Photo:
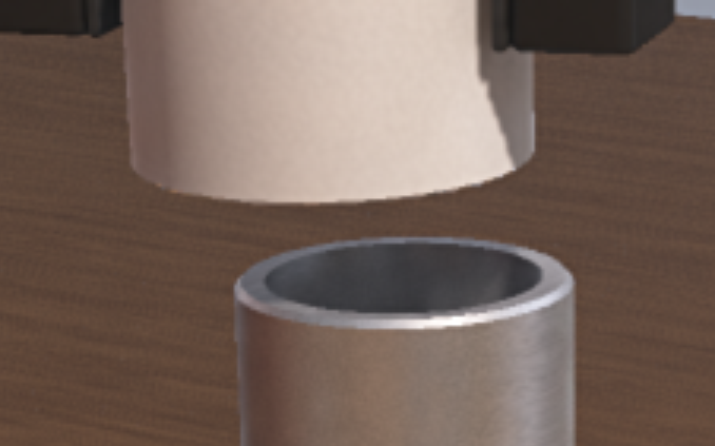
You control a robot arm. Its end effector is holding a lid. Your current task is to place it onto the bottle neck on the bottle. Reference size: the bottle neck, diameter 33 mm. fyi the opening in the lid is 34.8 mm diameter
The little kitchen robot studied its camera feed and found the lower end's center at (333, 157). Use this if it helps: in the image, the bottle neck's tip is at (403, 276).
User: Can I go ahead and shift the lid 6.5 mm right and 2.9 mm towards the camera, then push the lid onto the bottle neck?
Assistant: Yes. It's already straight, so go ahead.
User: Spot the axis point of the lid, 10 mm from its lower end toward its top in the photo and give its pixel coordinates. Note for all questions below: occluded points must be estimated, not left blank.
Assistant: (328, 52)
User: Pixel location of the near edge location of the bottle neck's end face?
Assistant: (406, 319)
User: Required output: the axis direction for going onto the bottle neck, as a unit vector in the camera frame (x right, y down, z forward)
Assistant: [0.02, 0.91, 0.42]
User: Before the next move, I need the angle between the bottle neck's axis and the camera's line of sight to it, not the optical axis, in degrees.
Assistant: 76°
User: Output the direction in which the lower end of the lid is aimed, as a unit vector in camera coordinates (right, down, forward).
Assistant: [0.03, 0.90, 0.43]
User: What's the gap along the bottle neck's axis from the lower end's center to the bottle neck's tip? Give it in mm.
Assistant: 11.2 mm
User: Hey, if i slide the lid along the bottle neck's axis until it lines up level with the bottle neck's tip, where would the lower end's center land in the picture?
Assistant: (336, 271)
